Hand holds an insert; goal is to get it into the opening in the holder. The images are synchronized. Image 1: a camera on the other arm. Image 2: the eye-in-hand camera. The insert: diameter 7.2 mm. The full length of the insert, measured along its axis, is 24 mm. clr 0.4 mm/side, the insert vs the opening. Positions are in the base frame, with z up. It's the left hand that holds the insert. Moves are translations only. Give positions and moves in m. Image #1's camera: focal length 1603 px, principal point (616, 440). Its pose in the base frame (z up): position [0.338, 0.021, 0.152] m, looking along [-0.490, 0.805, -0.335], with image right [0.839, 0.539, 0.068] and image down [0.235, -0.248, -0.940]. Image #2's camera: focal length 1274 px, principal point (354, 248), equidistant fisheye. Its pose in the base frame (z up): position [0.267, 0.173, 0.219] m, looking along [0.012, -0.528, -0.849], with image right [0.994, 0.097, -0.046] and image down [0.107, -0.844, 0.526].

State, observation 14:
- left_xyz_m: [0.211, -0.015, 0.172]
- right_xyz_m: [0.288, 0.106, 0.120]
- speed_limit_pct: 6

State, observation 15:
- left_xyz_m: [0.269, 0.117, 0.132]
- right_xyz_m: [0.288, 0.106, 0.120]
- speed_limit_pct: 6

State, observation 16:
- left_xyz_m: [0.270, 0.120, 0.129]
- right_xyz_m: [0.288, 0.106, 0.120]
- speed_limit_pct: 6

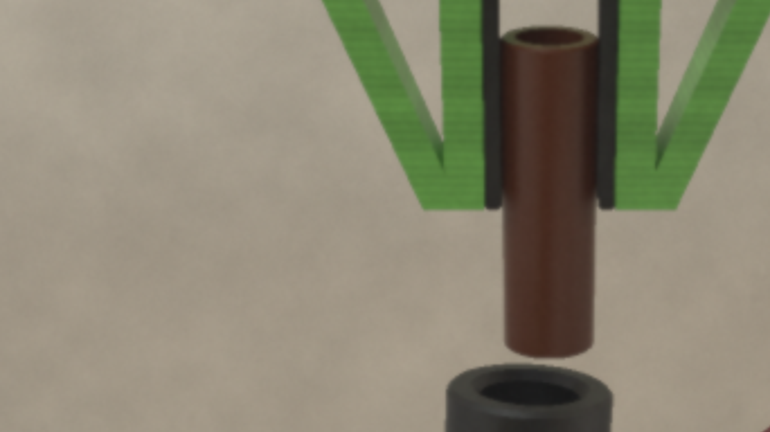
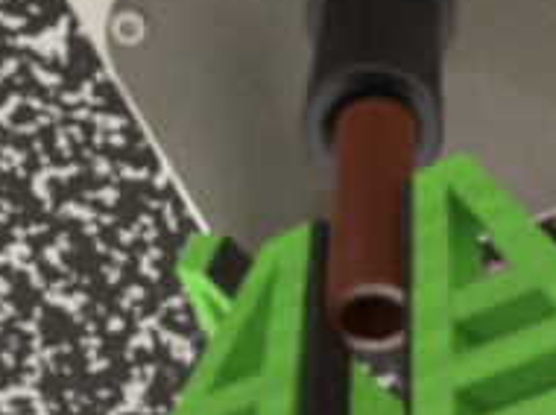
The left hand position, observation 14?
[0.211, -0.015, 0.172]

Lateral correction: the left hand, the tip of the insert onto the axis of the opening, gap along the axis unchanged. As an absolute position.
[0.270, 0.118, 0.129]
